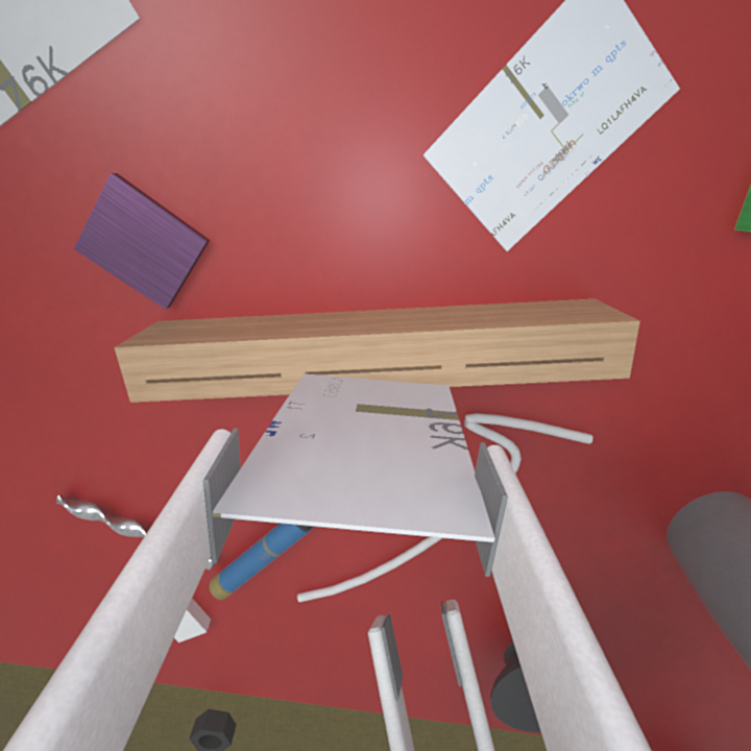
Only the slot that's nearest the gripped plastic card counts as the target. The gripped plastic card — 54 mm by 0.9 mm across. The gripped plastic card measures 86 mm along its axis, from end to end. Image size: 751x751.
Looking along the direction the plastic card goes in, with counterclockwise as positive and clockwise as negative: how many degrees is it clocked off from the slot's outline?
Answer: -6.9°
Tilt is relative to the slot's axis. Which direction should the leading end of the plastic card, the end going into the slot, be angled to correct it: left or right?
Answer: left
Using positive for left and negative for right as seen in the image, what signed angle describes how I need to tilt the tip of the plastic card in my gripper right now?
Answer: 3.1°
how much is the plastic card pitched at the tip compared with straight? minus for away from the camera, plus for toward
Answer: -4.0°
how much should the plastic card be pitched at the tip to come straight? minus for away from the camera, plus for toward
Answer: +4.0°
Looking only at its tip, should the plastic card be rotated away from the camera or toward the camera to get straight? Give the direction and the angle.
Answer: Toward the camera, 4.0°
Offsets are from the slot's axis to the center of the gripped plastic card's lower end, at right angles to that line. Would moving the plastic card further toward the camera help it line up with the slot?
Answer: No
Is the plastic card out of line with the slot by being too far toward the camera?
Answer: Yes
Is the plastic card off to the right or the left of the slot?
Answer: It's off to the right.
